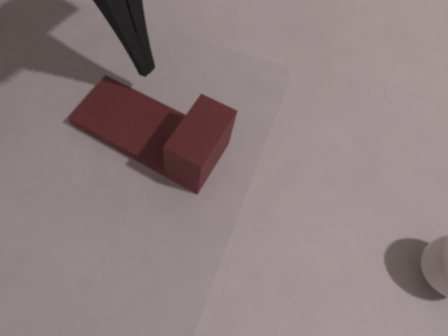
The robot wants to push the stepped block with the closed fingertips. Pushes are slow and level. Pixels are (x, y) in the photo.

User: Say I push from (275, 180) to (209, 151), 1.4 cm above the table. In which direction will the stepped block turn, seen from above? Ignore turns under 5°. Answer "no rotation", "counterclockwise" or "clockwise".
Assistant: no rotation
